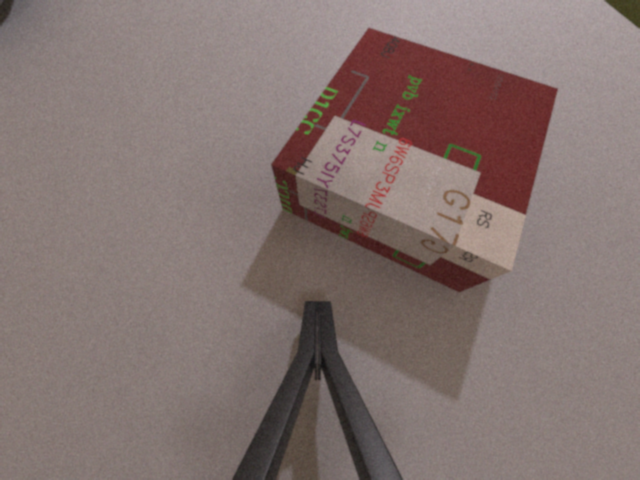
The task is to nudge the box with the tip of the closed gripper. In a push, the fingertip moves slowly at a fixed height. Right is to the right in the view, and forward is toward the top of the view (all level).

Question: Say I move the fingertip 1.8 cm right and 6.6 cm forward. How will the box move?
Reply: It slides, and turns clockwise by about 10° (seen from above).
